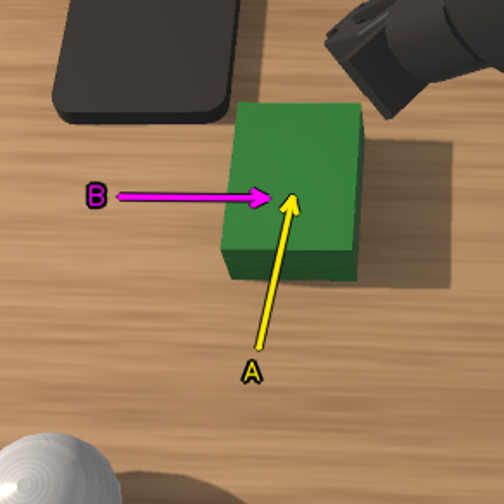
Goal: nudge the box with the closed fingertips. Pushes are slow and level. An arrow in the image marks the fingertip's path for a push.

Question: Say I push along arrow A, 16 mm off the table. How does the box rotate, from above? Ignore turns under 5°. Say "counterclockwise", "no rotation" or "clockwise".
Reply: no rotation
